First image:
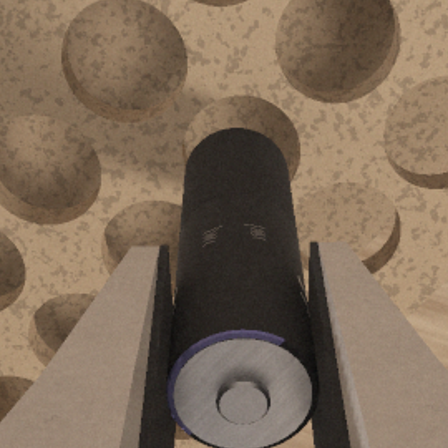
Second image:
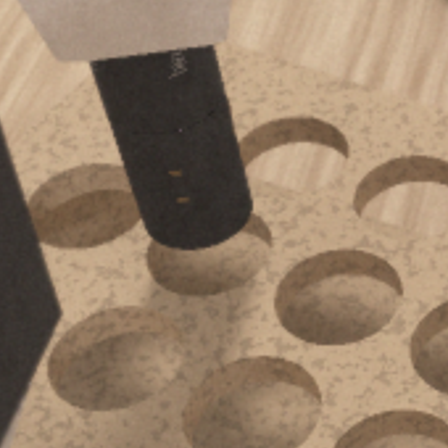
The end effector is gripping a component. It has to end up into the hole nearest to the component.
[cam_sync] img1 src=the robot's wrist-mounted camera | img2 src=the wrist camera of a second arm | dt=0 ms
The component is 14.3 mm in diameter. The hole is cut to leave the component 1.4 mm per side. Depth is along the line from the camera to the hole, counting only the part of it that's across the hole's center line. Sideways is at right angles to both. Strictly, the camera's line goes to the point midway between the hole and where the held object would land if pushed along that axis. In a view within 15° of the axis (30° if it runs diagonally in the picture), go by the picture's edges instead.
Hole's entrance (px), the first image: [241, 153]
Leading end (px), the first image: [236, 176]
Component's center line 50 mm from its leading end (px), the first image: [243, 396]
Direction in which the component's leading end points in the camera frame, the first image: [-0.04, -0.56, 0.83]
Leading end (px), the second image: [198, 212]
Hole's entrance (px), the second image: [209, 249]
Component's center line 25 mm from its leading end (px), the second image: [156, 68]
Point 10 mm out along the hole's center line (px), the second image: [194, 198]
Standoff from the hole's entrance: 8.0 mm
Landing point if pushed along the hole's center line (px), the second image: [211, 253]
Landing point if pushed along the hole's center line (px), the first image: [236, 154]

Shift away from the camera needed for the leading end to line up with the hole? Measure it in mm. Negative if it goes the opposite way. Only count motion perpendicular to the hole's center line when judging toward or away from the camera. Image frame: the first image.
-0.1
